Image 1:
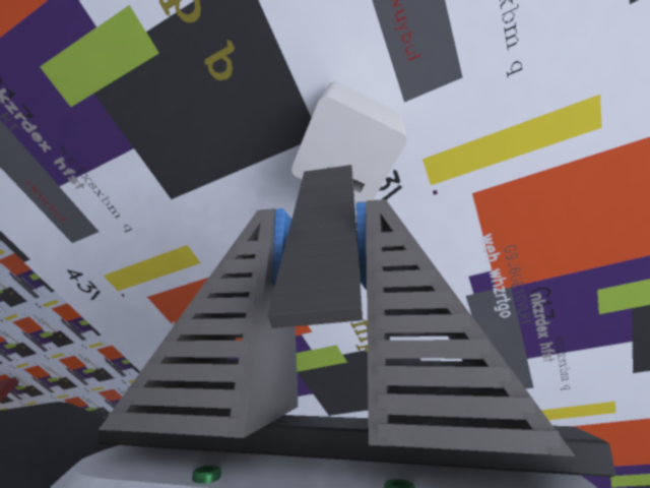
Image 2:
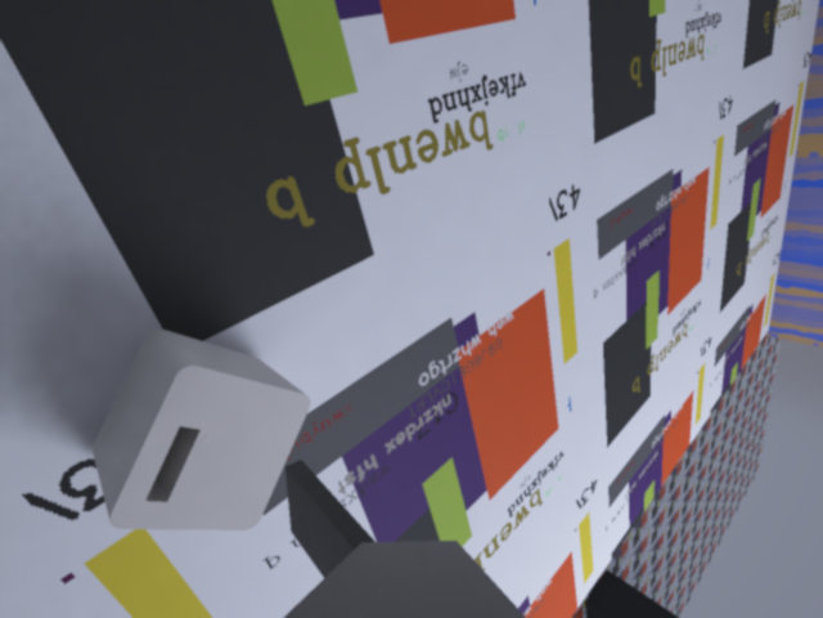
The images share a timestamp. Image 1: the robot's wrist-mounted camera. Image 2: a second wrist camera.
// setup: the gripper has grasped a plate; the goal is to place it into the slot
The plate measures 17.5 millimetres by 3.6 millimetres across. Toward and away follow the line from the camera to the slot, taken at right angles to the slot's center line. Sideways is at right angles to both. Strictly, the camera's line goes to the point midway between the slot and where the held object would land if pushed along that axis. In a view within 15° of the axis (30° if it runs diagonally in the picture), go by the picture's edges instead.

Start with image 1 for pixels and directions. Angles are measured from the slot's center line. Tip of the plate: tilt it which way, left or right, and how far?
4° to the right
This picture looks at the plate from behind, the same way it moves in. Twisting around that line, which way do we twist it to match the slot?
Clockwise.
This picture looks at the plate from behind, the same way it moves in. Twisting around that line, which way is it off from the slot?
Counterclockwise.
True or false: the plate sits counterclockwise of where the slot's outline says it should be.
True.
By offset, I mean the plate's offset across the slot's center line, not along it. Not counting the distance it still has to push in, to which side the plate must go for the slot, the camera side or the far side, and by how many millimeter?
To the far side, 15.4 mm.
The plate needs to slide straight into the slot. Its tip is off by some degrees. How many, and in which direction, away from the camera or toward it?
2 degrees, away from the camera.
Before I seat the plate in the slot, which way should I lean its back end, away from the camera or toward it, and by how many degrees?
Away from the camera, by 2 degrees.
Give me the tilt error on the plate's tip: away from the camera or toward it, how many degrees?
Away from the camera, 2°
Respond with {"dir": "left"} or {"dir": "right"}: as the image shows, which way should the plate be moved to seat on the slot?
{"dir": "right"}
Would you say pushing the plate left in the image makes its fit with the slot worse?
Yes
